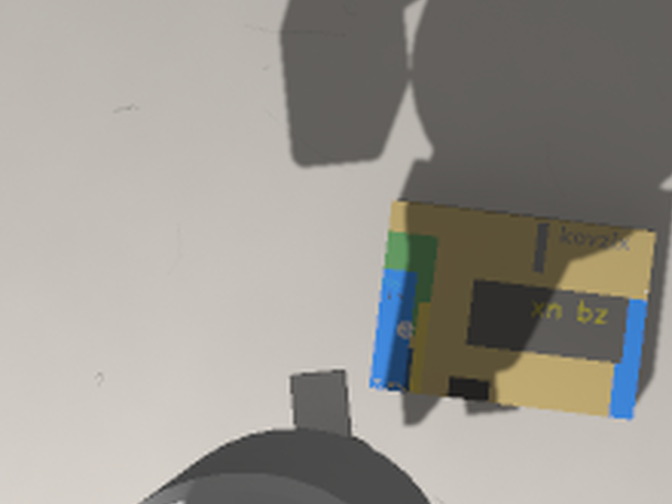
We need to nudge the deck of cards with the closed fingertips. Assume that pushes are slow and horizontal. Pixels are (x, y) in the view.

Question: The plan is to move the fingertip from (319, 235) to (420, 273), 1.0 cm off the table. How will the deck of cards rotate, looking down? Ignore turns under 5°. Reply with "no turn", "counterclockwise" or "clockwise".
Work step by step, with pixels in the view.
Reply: In the view, it goes mostly right.
The center of mass is at (513, 307).
The push's line passes through the center of mass.
Pushing right, through the center of mass, slides it with almost no turn.
Answer: no turn
